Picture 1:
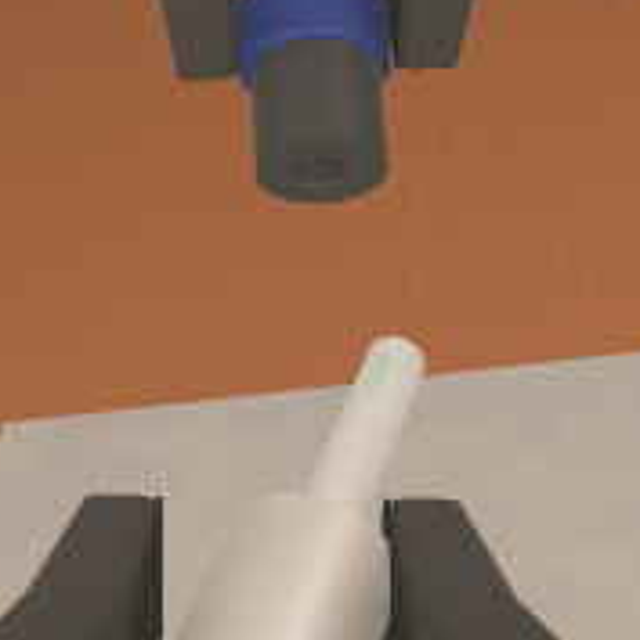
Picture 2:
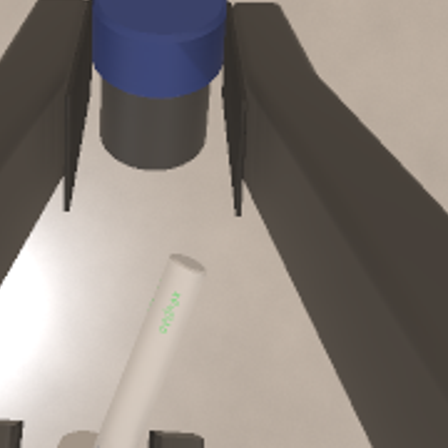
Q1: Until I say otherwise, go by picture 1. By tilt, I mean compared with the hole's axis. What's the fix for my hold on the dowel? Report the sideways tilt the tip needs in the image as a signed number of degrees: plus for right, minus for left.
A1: -17°

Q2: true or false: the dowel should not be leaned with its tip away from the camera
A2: true

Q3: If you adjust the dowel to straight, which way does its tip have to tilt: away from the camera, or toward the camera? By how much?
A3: Toward the camera, 33 degrees

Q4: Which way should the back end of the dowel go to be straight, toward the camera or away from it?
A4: Away from the camera, by 33°.

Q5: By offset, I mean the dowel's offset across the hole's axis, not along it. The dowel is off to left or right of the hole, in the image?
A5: Right

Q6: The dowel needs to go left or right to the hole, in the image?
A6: Left

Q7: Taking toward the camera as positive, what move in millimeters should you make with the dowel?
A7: -1.0 mm
